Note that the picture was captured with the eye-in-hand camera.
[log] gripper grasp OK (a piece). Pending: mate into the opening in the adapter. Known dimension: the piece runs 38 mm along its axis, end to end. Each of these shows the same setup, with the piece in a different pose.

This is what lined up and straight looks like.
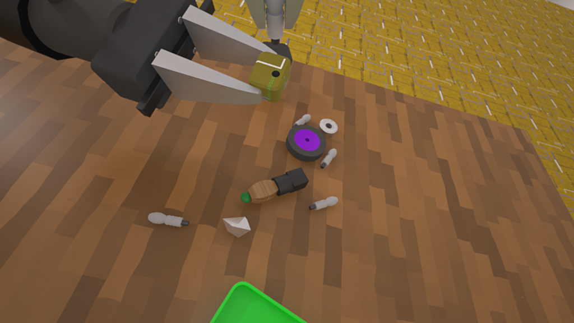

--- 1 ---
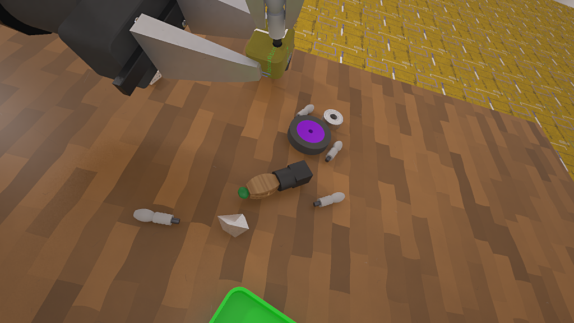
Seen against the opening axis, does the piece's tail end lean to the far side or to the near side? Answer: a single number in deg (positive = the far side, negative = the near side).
0
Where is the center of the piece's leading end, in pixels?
(277, 41)

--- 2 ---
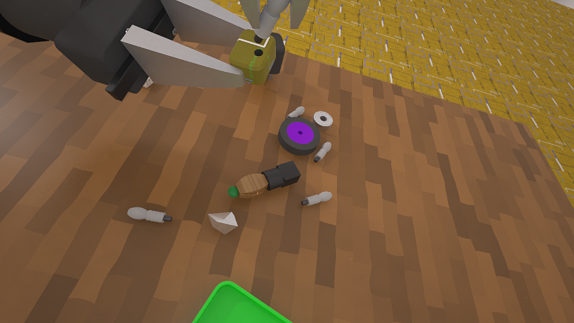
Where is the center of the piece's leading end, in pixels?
(257, 40)

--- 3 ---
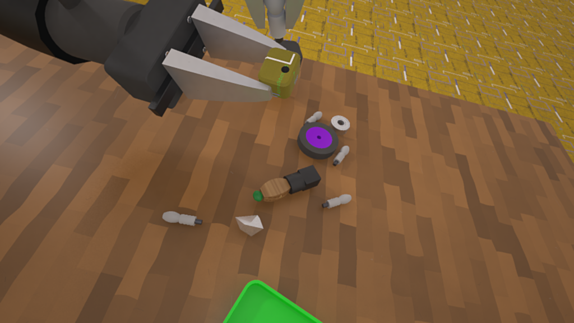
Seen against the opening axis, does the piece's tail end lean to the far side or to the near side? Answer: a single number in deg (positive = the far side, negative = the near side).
-5
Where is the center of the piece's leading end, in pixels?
(279, 39)

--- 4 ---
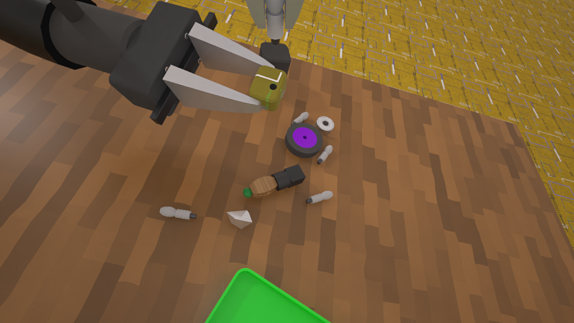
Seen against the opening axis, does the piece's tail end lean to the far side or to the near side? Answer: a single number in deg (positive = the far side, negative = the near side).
3
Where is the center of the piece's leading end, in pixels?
(275, 41)

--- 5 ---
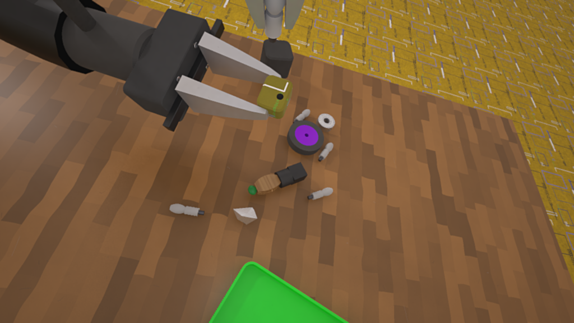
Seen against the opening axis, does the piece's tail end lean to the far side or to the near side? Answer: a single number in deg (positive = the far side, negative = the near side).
0
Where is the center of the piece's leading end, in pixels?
(272, 39)

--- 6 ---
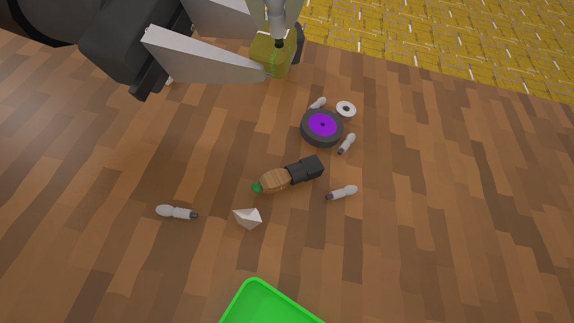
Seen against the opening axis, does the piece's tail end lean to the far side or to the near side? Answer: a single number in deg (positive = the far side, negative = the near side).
0
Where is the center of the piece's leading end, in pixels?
(279, 40)

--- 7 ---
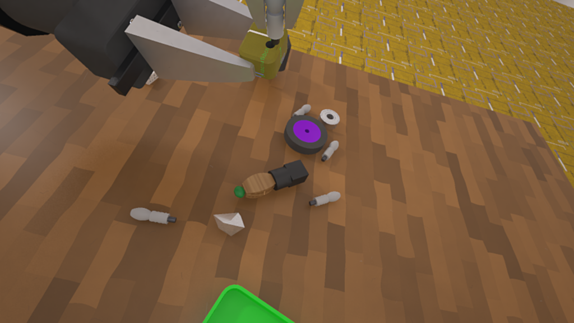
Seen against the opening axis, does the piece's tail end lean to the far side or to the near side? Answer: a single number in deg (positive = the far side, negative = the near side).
0
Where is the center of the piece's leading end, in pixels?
(275, 41)
